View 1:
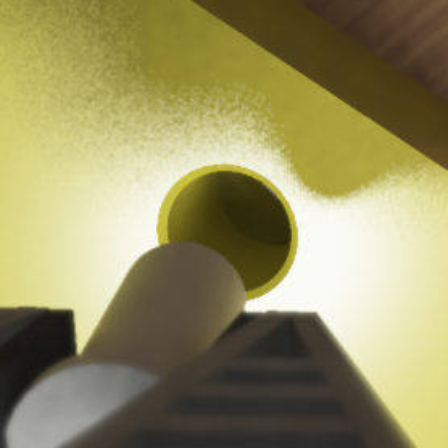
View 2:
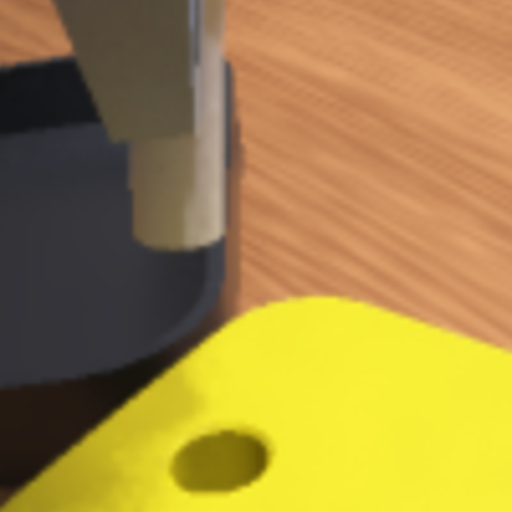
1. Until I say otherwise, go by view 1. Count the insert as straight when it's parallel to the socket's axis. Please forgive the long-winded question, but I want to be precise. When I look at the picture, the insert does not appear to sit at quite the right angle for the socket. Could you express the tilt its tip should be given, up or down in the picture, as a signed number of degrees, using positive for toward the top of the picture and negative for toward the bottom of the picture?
-6°
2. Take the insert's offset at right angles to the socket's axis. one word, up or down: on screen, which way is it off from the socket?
up
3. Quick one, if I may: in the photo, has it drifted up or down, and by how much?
Up, 1 mm
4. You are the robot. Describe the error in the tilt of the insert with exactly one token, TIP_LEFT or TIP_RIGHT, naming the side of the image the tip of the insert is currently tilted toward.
TIP_LEFT
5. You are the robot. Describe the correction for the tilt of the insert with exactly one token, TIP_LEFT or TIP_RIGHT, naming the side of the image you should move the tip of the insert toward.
TIP_RIGHT
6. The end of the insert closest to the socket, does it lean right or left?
It leans left.
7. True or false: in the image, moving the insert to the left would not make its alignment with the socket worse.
True
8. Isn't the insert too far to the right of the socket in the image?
Yes
